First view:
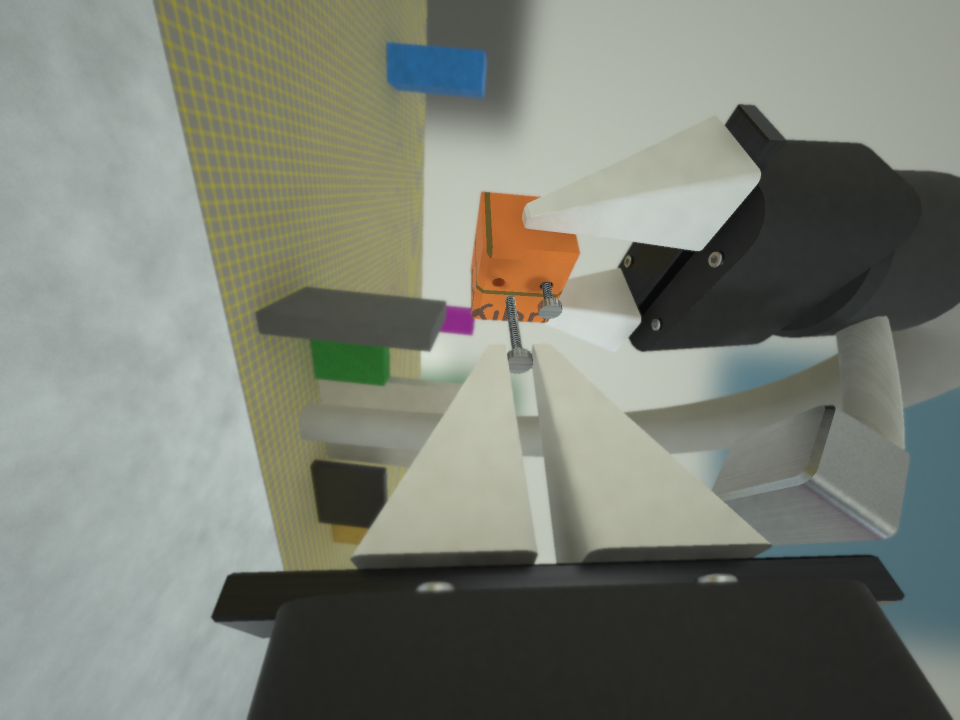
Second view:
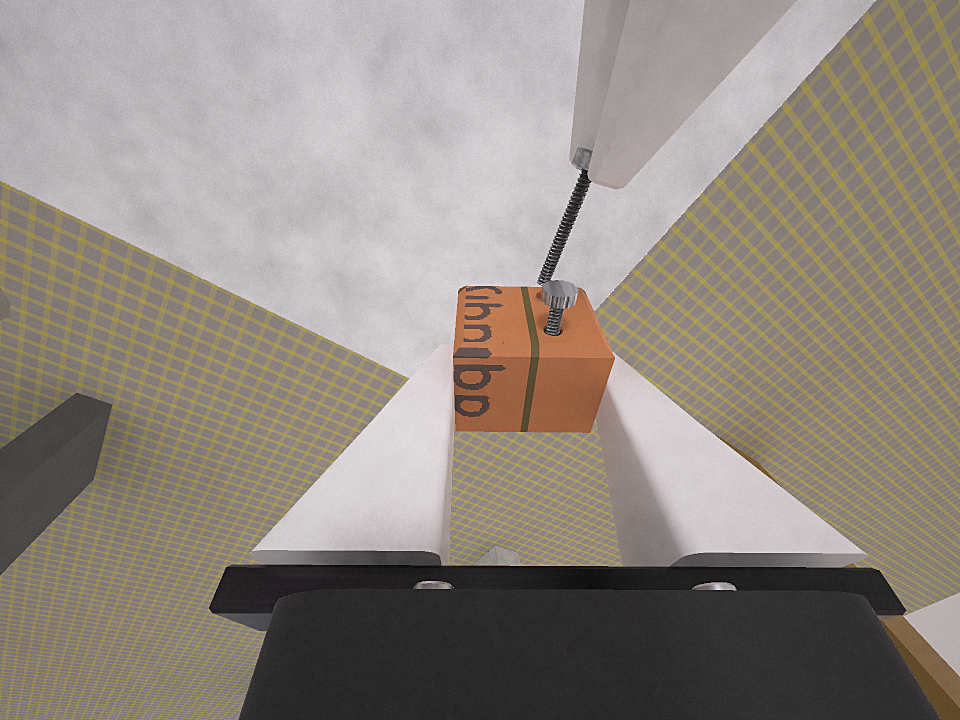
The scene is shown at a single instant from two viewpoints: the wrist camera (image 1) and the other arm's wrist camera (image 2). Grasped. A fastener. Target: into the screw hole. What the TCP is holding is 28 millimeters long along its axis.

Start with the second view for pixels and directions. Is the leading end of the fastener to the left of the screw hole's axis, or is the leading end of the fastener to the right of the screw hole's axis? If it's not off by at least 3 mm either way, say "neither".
neither
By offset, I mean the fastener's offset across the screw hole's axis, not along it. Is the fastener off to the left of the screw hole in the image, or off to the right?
It's off to the left.
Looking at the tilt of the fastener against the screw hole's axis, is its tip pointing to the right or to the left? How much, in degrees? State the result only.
13° left
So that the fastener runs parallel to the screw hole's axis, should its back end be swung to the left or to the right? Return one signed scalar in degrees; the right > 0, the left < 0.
-13
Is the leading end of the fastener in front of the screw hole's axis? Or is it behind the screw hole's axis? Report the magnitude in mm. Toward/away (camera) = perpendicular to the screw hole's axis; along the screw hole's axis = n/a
3.8 mm in front
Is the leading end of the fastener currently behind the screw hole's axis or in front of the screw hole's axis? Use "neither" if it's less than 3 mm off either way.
in front
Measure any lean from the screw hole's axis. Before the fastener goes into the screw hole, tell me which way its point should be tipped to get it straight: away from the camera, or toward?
Away
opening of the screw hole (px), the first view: x=498, y=283
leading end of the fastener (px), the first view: x=510, y=299
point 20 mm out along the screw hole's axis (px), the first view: x=501, y=337
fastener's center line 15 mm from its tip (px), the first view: x=514, y=331
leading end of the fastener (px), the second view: x=542, y=283
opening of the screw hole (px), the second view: x=543, y=295
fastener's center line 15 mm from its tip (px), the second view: x=568, y=220
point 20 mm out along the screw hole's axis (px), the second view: x=555, y=212
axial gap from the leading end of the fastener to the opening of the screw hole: 4.9 mm
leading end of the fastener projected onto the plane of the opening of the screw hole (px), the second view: x=539, y=302
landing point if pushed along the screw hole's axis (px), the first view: x=509, y=286
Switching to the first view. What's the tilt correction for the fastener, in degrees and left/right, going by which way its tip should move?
2° right
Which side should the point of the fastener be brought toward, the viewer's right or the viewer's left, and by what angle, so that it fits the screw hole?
The viewer's right, 2°
